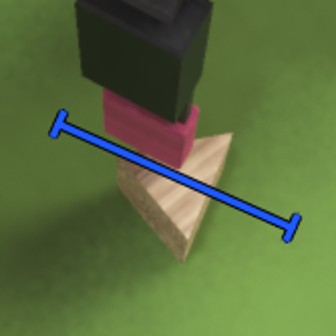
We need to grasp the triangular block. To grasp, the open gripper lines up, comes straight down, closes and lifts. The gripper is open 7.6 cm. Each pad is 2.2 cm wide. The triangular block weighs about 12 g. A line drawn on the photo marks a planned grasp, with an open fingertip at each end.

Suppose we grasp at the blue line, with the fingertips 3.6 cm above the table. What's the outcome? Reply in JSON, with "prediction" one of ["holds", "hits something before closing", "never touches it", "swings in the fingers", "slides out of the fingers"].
{"prediction": "holds"}
